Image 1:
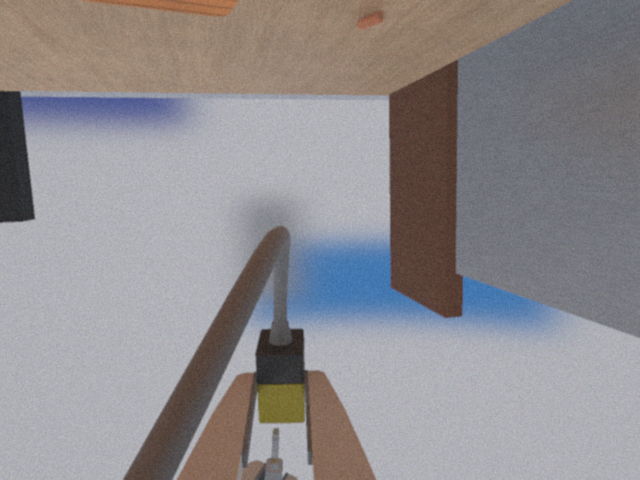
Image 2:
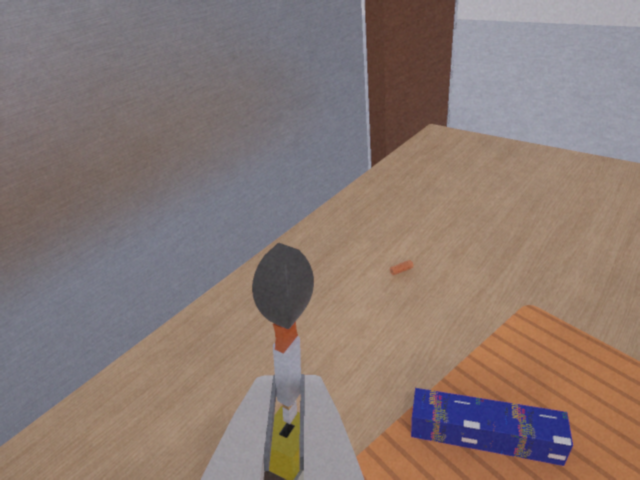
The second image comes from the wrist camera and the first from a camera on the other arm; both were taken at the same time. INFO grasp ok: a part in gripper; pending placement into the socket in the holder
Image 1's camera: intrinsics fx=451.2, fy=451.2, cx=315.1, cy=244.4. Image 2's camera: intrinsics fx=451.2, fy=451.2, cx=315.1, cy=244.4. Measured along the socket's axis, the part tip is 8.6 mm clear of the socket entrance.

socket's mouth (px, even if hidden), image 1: (283, 406)
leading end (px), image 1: (276, 431)
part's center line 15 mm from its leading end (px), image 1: (274, 471)
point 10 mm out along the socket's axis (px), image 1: (284, 432)
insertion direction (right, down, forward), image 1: [-0.01, -0.96, -0.28]
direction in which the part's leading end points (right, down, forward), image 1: [0.06, -0.98, -0.20]
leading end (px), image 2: (290, 418)
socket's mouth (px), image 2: (286, 430)
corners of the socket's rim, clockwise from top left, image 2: (287, 422), (294, 425), (286, 437), (279, 434)
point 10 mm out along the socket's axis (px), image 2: (285, 410)
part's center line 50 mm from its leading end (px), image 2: (284, 307)
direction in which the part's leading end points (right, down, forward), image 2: [0.00, 0.81, 0.59]
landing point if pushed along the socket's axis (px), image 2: (291, 435)
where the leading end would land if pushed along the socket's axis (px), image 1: (275, 408)

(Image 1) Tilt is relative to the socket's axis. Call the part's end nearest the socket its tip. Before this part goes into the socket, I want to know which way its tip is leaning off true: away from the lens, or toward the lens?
Away from the lens

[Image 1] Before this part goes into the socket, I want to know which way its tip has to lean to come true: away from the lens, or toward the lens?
Toward the lens

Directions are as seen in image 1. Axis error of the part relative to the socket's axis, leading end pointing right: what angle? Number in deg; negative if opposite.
5

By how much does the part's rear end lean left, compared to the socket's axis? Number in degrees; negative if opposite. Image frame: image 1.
5

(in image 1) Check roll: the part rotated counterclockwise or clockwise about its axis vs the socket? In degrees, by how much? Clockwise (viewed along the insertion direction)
clockwise, 2°

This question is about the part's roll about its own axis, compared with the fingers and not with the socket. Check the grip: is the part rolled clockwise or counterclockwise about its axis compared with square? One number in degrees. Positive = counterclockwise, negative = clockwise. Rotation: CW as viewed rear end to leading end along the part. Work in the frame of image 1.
-31
